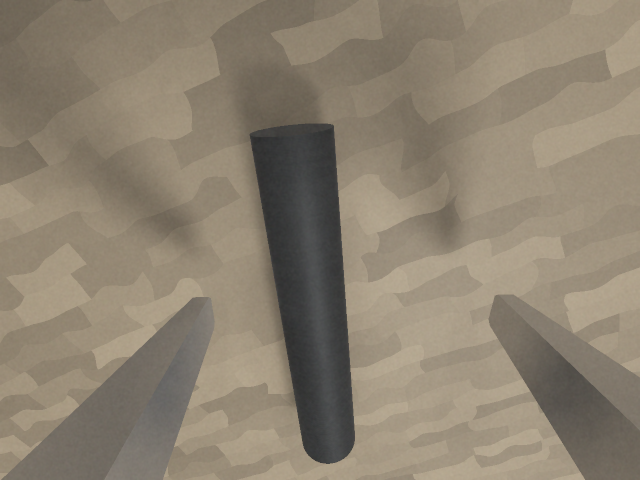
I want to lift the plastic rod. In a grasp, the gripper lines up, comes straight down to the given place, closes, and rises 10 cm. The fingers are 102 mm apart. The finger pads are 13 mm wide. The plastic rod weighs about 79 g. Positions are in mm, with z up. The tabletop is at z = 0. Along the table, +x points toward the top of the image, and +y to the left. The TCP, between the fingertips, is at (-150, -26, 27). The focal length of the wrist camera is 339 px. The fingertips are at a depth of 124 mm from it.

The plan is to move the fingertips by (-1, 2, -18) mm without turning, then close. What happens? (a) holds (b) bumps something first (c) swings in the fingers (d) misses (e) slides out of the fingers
a

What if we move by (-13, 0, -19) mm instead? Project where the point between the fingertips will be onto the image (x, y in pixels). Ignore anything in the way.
(347, 305)

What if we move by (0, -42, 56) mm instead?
(573, 465)
